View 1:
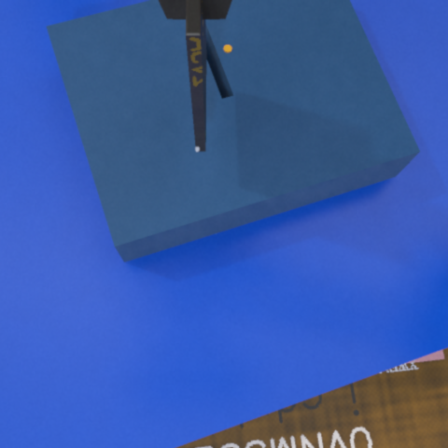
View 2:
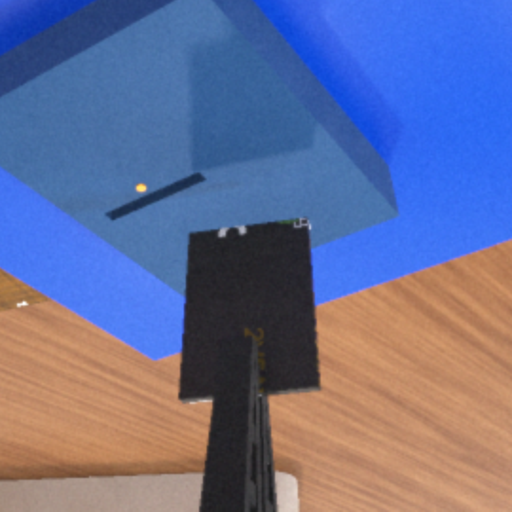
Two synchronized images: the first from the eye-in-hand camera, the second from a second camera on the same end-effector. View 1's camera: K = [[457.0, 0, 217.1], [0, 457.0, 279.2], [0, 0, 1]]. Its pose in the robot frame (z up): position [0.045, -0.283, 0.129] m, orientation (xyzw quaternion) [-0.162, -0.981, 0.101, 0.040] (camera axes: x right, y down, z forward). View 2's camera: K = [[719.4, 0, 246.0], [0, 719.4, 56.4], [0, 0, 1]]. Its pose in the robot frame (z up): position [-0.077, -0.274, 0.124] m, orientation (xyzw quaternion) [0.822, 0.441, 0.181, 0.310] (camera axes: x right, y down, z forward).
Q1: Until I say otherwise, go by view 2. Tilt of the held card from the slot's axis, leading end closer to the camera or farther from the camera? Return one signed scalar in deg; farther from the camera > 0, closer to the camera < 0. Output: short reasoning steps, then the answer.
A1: Leading end at (248, 227)
20 mm back along its center line: (248, 325)
If it were straight, that would be at (251, 322)
The difference has a component of 3.1 px farther from the camera
At about 2.8 px/mm, that's 3.1 / 2.8 = 1.1 mm
Its rear end leans asin(1.1 / 20) = 3° that way, so its leading end points closer to the camera
=> -3

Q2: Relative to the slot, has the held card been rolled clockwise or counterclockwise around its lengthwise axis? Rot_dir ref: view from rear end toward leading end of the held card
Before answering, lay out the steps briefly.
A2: Across its leading end, its midline runs from (190, 234) to (308, 219)
Matched to the slot, that would run from (199, 244) to (301, 208)
So it's rolled about 19° clockwise
=> clockwise

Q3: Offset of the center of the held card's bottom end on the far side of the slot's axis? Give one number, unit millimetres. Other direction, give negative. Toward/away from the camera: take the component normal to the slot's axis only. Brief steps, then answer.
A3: View 2: leading end at (248, 227), slot at (154, 197)
View 1: leading end at (201, 101), slot at (211, 53)
Let g be the gap along the axis, d the offset away from view 2's camera, and s the offset to the right in view 2
s ≈ 19.4 mm
In view 2 it looks 4.6 mm out along the axis: 0.8 g + 0.6 d - 0.05 s = 4.6
In view 1 it looks -1.6 mm across the axis (right is positive): -0.96 d - 0.26 s = -1.6
Solving: g = 9.7 mm, d = -3.6 mm
=> -3.6

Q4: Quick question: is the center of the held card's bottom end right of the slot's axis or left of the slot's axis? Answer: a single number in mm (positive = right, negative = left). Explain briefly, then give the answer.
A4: Leading end at (248, 227), slot at (154, 197)
Gap along the axis ≈ 9.6 mm
Pushed straight in, it lands at (247, 188)
Its miss has a component of 92.9 px right
Scale that way ≈ 4.8 px/mm
Offset = 92.9 / 4.8 = 19.4 mm
=> +19.4

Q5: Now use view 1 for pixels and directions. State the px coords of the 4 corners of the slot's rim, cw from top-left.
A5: (189, 13), (200, 10), (233, 95), (221, 98)

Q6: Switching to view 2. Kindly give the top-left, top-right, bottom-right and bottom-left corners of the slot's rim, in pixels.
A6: (103, 214), (198, 171), (206, 179), (112, 220)

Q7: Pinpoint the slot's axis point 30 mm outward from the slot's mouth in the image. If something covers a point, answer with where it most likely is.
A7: (142, 333)

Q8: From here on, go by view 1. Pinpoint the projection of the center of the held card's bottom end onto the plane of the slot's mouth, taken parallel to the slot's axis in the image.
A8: (200, 126)
